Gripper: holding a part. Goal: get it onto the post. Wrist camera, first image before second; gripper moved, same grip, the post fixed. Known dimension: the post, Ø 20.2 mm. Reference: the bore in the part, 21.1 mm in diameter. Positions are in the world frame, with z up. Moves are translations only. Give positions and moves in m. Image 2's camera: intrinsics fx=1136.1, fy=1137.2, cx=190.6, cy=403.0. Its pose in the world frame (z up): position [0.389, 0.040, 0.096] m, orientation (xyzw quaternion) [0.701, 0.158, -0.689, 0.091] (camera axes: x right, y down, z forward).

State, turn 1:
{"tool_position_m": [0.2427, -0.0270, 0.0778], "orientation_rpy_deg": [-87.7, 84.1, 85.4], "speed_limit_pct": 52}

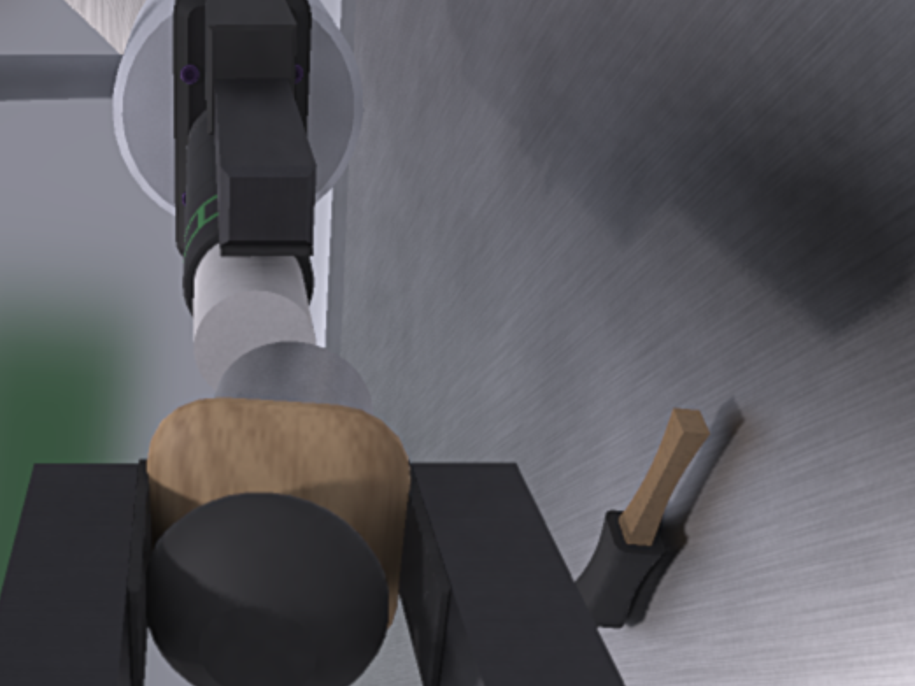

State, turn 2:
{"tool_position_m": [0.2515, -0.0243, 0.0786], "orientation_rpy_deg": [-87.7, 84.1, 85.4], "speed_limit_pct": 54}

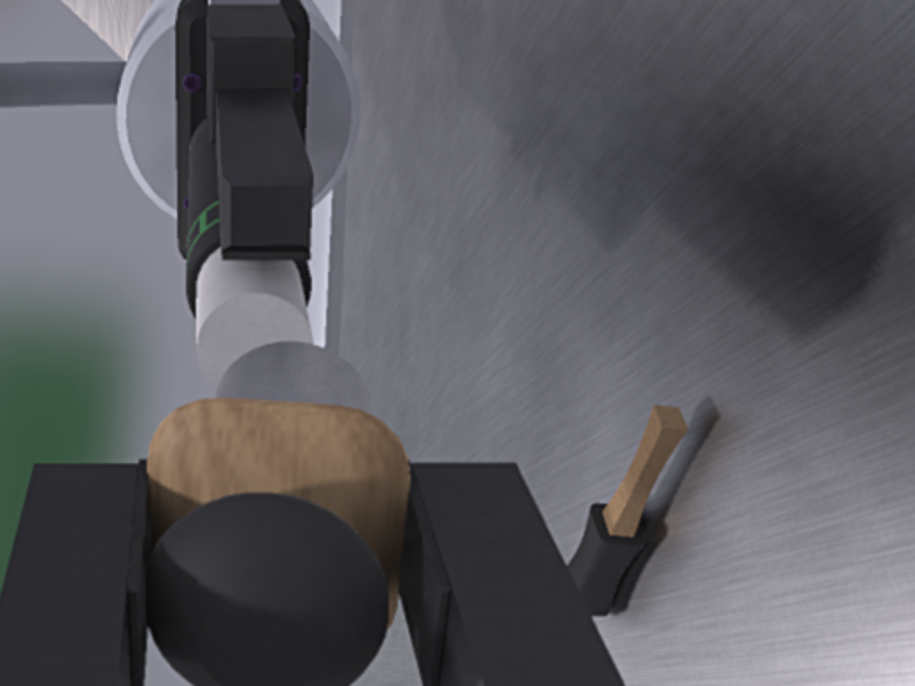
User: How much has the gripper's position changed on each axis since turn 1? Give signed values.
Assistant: [0.0088, 0.0027, 0.0008]
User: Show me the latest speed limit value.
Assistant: 54%
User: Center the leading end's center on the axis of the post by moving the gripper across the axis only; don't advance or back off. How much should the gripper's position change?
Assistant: [0.0001, 0.0004, 0.0049]
